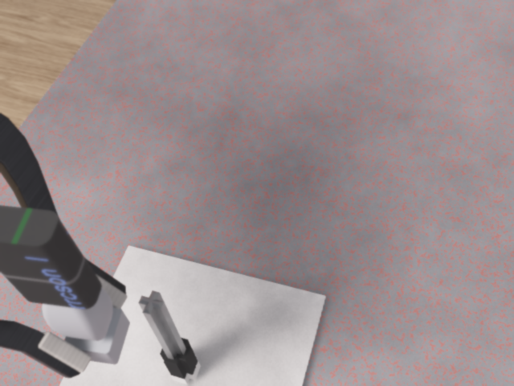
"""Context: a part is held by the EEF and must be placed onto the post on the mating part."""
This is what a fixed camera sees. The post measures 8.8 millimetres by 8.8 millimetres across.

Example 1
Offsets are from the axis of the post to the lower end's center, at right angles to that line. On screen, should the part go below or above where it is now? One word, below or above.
above
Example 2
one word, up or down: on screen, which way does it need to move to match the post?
up
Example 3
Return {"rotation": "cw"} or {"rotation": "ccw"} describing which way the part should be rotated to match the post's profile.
{"rotation": "cw"}
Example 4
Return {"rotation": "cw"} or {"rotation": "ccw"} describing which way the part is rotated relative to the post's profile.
{"rotation": "ccw"}
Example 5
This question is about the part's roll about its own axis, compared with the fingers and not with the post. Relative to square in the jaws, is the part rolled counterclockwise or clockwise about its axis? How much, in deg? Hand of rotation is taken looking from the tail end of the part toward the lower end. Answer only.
13° counterclockwise
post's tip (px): [150, 300]
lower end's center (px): [102, 339]
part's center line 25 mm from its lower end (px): [78, 309]
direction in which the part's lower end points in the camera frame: [0.06, 0.56, 0.83]
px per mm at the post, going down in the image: 2.6
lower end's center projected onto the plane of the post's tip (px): [107, 345]
